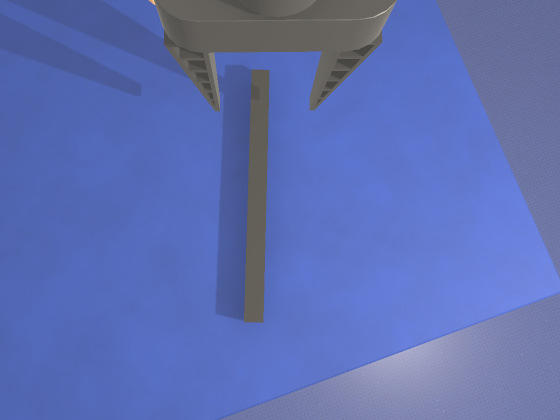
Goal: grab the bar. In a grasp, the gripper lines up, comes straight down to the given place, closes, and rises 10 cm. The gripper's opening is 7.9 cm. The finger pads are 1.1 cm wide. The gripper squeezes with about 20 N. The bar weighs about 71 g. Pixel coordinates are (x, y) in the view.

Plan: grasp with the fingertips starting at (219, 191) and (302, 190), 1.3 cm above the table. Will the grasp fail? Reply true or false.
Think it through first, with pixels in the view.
Way in: clear.
The fingers overlap it by 0.6 cm from their tips.
Width at the pads: 1.7 cm
Once gripped, the pads press on it head-on.
Weight: about 71 g
Center of mass: (257, 193), 0.2 cm horizontally from the middle of where it's gripped
The pads can hold that.
Answer: false
